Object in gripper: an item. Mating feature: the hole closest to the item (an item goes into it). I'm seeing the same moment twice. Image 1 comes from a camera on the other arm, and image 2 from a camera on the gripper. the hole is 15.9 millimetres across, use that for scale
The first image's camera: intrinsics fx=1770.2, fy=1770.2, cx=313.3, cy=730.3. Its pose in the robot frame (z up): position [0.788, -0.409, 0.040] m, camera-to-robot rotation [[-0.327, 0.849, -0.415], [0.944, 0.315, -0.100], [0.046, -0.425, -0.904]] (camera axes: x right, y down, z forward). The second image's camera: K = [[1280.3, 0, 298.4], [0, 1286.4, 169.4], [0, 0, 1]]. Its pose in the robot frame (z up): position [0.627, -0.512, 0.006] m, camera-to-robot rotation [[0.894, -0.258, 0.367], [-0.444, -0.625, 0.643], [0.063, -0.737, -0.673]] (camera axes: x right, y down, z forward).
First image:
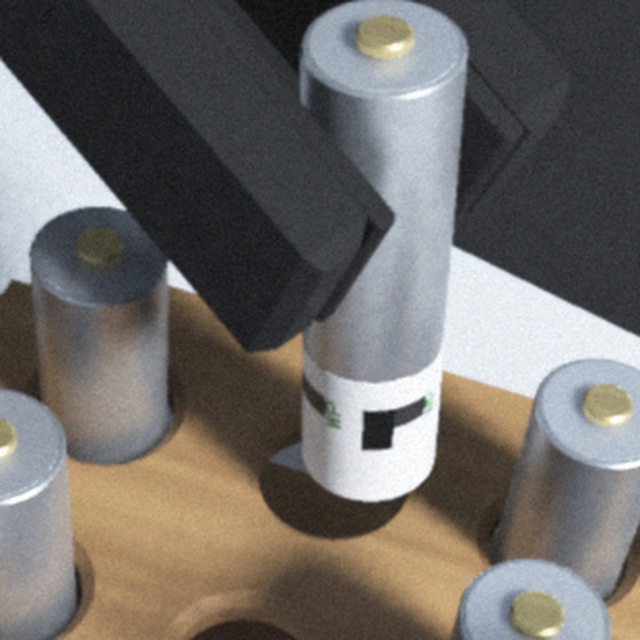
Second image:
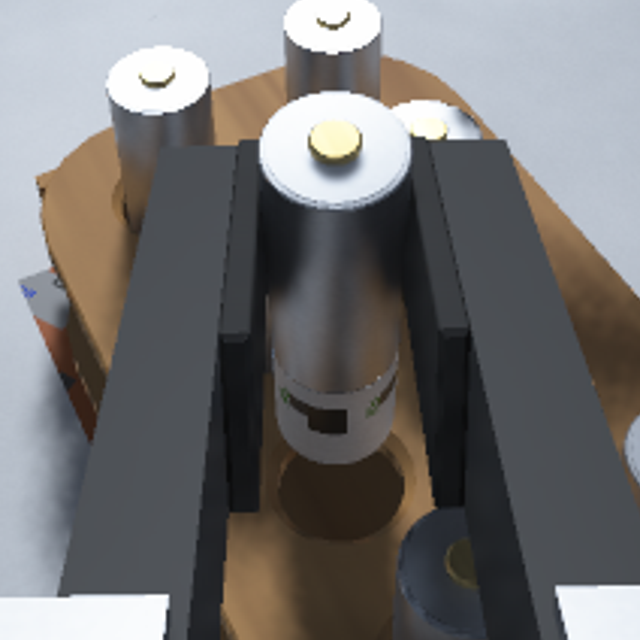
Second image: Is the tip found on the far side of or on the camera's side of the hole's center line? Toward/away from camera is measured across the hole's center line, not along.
Far side

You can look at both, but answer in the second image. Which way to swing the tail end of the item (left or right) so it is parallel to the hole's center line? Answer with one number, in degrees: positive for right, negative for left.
0

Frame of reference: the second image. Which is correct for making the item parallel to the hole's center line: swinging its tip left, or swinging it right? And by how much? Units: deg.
0 degrees

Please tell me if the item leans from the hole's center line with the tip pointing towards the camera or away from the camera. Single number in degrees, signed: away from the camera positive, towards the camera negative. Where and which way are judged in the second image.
6

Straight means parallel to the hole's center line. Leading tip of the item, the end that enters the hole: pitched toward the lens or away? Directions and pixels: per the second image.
Away
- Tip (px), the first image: [368, 453]
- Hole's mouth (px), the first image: [329, 473]
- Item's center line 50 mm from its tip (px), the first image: [384, 43]
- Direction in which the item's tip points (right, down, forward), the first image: [0.00, 0.57, 0.82]
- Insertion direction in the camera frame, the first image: [-0.08, 0.50, 0.86]
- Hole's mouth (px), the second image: [340, 477]
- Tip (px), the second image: [335, 411]
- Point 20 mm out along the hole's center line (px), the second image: [340, 380]
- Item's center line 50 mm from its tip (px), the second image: [335, 146]
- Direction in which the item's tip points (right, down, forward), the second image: [0.02, 0.63, 0.78]
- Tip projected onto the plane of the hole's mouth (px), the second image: [335, 445]
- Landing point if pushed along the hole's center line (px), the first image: [361, 495]

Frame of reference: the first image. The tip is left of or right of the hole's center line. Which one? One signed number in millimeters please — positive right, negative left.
4.0

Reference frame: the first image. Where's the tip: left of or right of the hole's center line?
Right
